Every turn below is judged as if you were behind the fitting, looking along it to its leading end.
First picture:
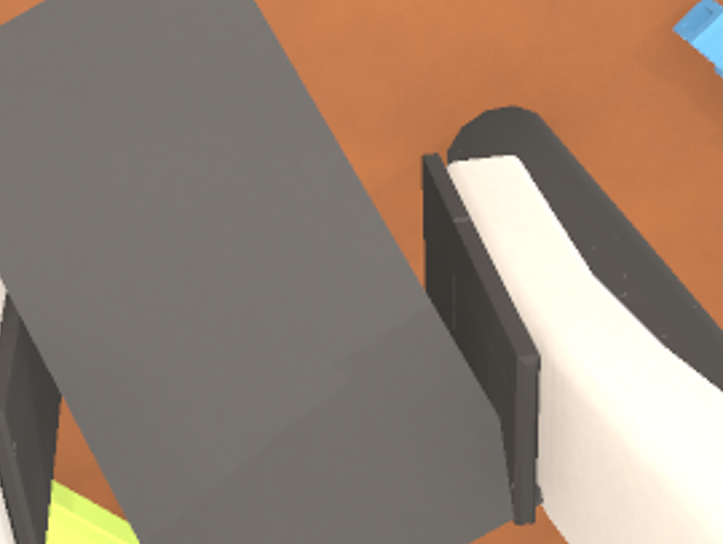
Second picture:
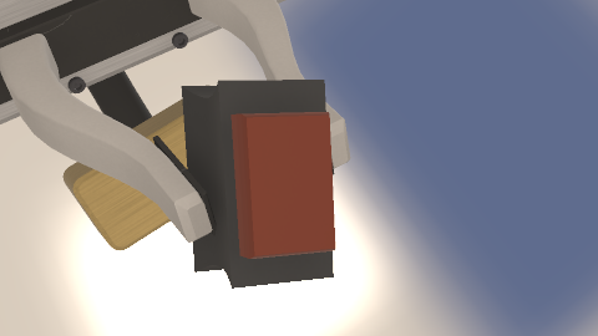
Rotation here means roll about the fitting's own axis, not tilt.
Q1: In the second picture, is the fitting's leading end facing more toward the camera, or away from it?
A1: toward
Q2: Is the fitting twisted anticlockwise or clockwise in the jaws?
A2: anticlockwise
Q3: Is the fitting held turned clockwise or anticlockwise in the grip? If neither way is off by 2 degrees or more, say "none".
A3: anticlockwise
